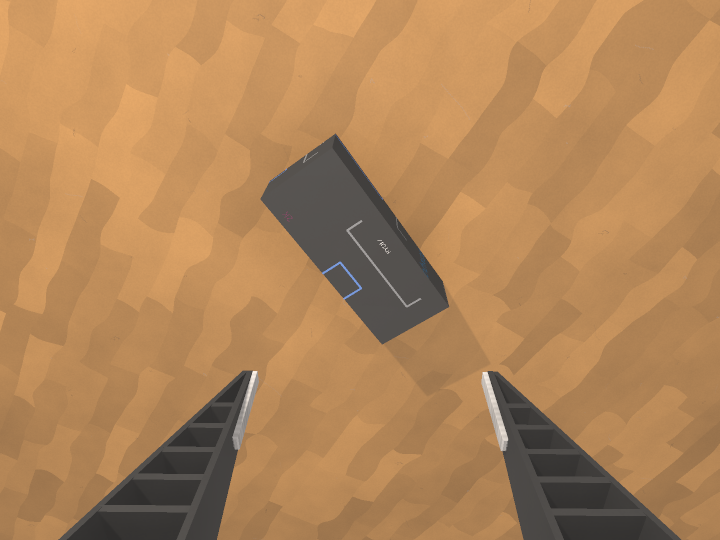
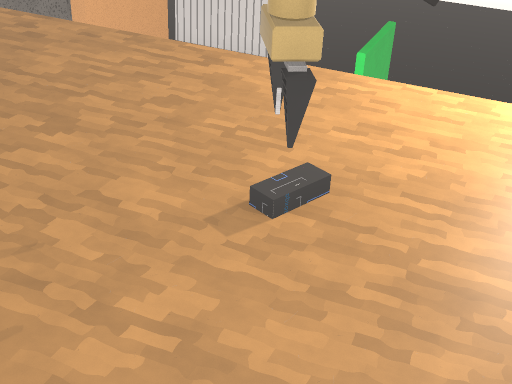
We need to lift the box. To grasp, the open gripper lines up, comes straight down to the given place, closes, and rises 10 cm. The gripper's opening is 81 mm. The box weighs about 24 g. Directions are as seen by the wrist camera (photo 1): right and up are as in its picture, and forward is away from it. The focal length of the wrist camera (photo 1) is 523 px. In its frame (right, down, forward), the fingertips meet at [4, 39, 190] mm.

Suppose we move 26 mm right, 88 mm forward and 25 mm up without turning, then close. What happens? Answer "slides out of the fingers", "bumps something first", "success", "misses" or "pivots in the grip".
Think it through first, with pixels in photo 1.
Open fingertips: [340, 296] and [493, 296]
Their height above the table: 4 mm
Way in: clear.
The fingers overlap it by 21 mm from their tips.
They meet a corner or a slope.
That's too steep for friction to hold.
Answer: slides out of the fingers
